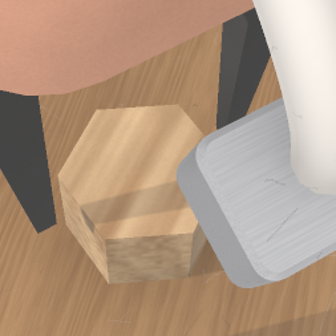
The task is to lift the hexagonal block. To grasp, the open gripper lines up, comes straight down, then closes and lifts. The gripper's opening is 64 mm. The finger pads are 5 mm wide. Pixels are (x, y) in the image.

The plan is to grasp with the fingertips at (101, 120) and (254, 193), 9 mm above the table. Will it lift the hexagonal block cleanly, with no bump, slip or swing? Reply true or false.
false
